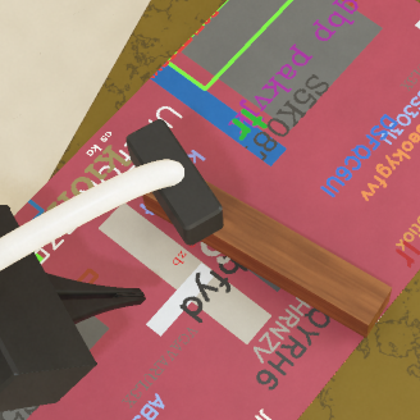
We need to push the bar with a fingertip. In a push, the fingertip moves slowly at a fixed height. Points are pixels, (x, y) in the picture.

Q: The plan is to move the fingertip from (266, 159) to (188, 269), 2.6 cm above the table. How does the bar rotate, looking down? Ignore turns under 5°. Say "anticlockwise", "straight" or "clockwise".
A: anticlockwise
